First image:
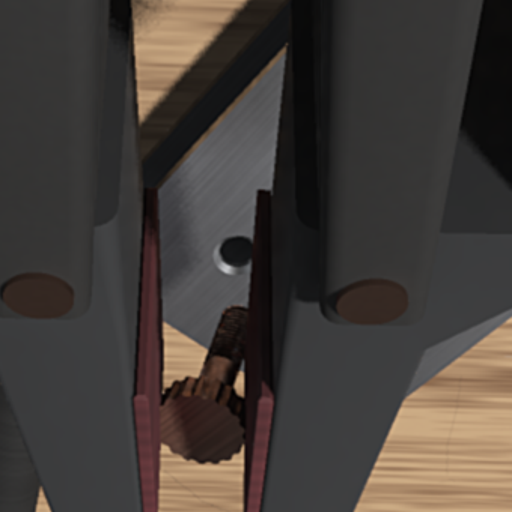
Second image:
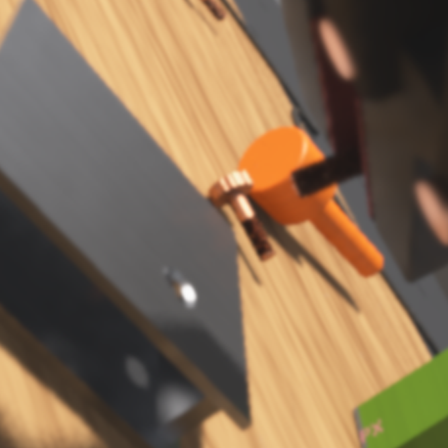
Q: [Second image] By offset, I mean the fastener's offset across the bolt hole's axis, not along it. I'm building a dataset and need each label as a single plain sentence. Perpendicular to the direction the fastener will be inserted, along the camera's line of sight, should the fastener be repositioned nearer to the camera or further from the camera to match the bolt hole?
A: It should be repositioned further from the camera.

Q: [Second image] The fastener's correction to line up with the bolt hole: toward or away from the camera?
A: Away

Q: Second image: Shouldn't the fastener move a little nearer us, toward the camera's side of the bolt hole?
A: No

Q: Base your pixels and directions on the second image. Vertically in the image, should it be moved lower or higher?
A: Lower

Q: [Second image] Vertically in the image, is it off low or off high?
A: High

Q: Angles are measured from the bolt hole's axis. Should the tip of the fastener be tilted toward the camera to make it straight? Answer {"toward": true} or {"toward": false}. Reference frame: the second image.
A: {"toward": true}

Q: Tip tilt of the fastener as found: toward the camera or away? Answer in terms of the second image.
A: As found, the tip is tilted 6° away from the camera.

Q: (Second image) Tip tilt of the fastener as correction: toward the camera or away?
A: As correction, the tip should be tilted 6° toward the camera.

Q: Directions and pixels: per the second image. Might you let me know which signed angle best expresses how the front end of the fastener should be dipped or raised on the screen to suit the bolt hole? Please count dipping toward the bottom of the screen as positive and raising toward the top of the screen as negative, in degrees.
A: +11°

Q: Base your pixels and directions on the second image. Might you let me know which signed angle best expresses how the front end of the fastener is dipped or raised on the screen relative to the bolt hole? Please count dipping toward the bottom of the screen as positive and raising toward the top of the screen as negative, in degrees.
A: -11°
